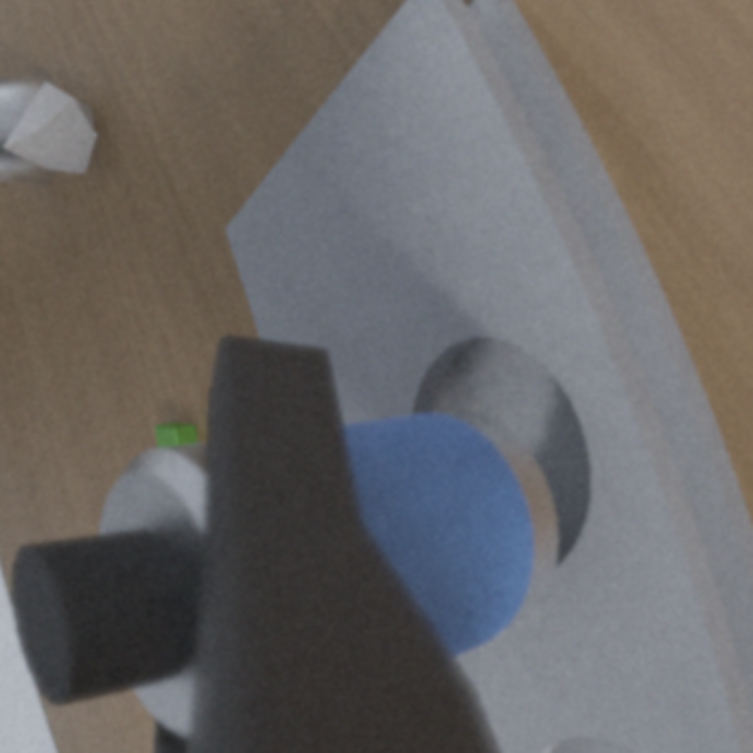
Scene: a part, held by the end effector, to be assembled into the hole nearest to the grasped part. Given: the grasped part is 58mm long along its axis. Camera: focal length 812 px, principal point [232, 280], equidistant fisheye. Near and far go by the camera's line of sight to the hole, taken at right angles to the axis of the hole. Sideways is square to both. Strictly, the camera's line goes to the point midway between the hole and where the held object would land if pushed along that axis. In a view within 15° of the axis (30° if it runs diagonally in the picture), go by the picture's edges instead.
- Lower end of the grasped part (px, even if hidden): [470, 523]
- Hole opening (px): [492, 461]
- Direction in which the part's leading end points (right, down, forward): [0.83, 0.01, 0.55]
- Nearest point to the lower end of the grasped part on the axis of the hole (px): [425, 483]
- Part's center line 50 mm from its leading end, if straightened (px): [104, 640]
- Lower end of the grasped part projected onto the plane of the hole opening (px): [536, 496]
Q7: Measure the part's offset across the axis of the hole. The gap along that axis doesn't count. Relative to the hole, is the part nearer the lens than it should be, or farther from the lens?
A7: Nearer
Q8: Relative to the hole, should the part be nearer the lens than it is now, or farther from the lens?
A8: Farther
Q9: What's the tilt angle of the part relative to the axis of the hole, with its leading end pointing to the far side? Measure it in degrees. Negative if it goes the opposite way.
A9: 7
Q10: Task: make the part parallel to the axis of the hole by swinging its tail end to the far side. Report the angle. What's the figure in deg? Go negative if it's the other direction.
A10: 7
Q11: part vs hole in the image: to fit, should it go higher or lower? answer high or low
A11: high
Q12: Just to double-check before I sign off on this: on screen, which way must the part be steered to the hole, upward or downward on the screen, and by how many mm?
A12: Upward, 7.1 mm
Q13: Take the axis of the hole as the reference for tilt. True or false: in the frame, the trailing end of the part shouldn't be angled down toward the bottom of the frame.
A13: False
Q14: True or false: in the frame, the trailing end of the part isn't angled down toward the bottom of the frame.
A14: True
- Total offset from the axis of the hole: 9.5 mm
